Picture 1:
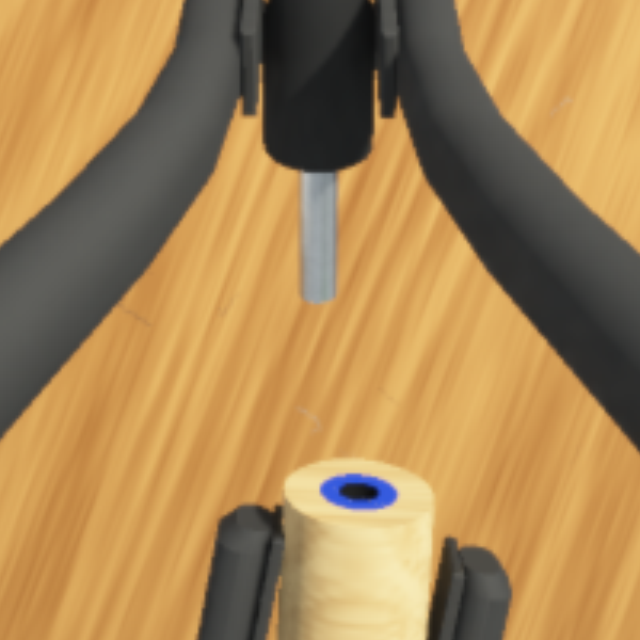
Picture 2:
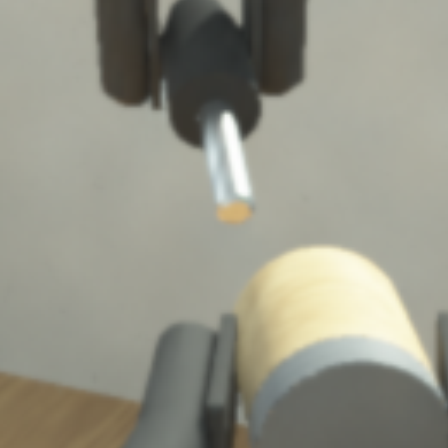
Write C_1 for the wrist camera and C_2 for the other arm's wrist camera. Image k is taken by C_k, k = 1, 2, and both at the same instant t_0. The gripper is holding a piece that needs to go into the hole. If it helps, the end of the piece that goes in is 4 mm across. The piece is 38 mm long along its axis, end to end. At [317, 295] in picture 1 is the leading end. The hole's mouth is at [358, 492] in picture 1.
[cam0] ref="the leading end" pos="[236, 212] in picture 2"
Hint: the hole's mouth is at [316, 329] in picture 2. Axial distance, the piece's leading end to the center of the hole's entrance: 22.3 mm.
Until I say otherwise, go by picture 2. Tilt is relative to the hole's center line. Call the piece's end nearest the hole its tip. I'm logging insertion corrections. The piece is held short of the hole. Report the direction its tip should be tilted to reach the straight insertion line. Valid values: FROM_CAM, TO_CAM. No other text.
TO_CAM

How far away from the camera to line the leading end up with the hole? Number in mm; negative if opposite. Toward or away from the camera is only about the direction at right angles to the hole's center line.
5.0

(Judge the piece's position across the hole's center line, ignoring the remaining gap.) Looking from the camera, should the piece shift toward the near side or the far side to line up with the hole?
Far side
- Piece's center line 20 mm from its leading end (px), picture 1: [318, 125]
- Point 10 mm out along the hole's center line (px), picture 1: [363, 400]
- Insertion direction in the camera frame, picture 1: [-0.04, 0.99, 0.10]
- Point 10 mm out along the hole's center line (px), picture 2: [303, 287]
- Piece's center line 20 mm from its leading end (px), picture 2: [213, 102]
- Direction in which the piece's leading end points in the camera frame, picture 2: [0.15, 0.69, -0.71]
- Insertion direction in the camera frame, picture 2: [0.10, 0.41, -0.91]
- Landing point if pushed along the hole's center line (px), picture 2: [256, 294]
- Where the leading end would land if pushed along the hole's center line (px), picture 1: [307, 506]

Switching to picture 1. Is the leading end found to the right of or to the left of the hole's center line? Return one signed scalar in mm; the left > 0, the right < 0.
5.3
